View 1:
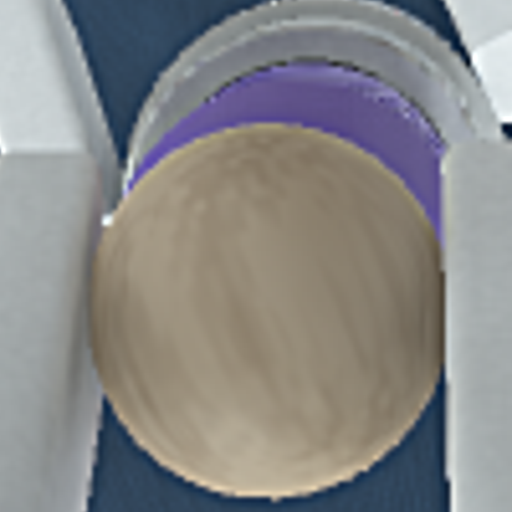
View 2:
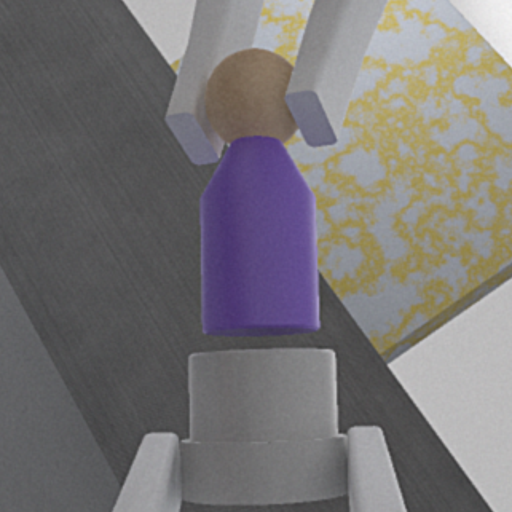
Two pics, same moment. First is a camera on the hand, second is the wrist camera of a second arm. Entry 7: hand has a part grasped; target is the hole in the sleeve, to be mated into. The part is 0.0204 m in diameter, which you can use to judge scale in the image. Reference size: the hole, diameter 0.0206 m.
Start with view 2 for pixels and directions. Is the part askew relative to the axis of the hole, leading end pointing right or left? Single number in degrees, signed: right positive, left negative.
0

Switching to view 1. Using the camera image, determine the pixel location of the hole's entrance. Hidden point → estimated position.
(308, 214)

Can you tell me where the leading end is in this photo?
(307, 219)

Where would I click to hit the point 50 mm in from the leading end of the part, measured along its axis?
(258, 332)

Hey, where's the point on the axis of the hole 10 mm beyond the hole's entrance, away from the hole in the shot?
(301, 231)

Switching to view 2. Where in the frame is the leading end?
(261, 332)

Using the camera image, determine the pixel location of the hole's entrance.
(262, 353)

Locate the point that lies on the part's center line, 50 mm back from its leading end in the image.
(254, 56)

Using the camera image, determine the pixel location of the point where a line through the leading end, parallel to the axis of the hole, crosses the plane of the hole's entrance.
(261, 353)

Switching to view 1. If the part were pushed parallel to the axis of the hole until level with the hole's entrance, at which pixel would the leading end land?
(310, 214)

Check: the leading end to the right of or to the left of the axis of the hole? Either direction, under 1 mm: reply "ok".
ok
